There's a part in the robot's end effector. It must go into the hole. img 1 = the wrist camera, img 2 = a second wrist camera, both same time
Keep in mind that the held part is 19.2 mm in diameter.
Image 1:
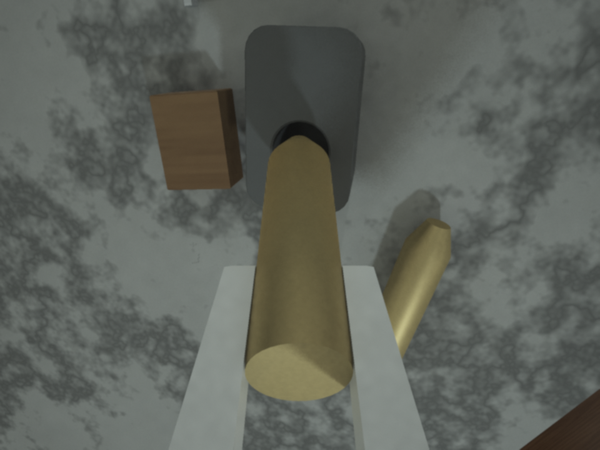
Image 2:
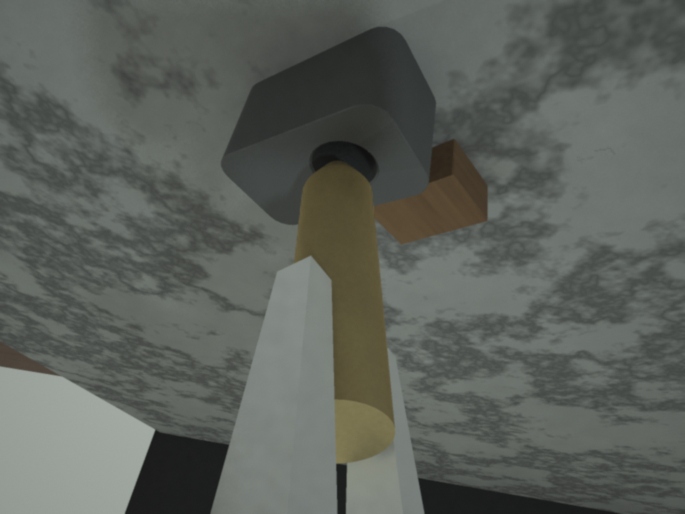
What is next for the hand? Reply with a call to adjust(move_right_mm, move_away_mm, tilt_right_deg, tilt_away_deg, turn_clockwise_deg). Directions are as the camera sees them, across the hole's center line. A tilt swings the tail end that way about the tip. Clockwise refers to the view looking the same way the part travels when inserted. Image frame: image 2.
adjust(1.2, -0.9, -6, 20, 0)
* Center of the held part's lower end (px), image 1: [298, 148]
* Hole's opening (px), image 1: [299, 151]
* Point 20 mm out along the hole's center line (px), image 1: [287, 165]
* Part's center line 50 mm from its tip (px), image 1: [298, 254]
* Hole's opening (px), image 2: [343, 167]
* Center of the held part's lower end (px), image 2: [337, 175]
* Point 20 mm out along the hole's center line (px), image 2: [331, 222]
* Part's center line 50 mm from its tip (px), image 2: [336, 297]
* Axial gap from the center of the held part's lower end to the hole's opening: 3 mm
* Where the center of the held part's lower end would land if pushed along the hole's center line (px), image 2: [339, 168]
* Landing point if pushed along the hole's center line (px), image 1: [300, 147]

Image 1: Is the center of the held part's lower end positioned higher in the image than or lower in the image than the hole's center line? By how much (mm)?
Higher, 2 mm

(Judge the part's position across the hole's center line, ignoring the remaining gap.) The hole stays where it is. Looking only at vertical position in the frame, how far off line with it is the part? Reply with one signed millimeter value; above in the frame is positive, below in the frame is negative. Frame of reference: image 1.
+2 mm
